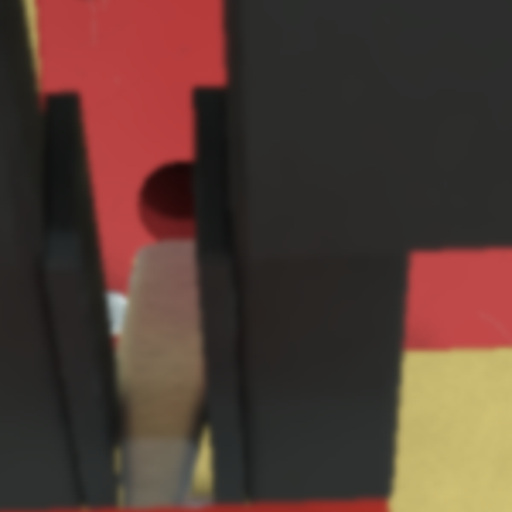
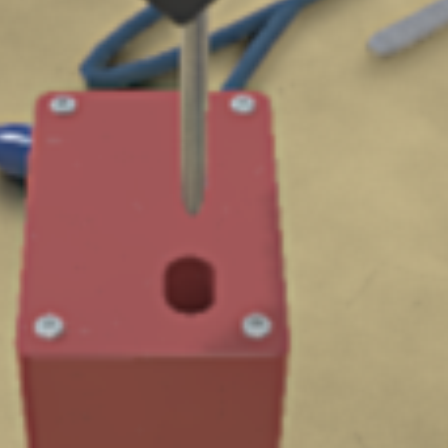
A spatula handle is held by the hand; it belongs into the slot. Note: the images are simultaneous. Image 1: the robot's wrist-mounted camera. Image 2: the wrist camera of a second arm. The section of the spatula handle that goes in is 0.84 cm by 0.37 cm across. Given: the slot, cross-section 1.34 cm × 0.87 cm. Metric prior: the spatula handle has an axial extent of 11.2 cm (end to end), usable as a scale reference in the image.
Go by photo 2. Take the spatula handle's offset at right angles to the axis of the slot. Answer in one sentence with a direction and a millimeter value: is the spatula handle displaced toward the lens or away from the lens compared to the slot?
It is displaced 2 mm toward the lens.
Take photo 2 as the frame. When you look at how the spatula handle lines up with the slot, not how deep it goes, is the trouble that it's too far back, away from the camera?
No
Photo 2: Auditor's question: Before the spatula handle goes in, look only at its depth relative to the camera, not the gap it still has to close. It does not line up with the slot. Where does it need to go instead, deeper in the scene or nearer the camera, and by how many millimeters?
Deeper in the scene, 2 mm
